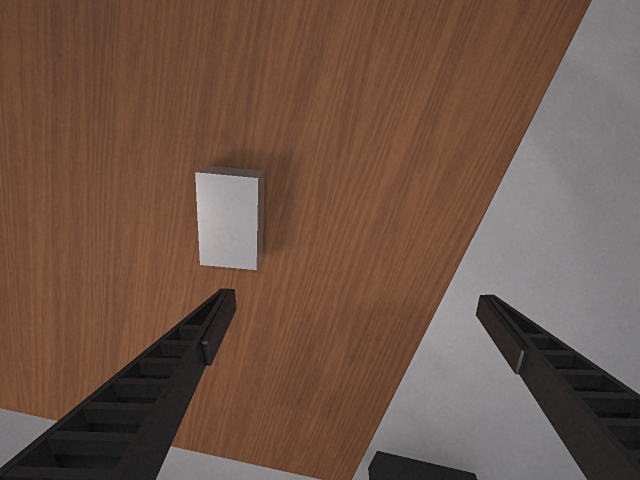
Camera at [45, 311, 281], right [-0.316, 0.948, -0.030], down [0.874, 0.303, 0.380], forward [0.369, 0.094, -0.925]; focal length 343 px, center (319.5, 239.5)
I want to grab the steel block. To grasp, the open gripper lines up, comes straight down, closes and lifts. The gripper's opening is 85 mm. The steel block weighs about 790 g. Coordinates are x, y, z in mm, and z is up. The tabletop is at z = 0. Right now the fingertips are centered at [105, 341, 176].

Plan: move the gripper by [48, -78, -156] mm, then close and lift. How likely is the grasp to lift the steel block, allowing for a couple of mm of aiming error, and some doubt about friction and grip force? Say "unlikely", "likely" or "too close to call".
likely
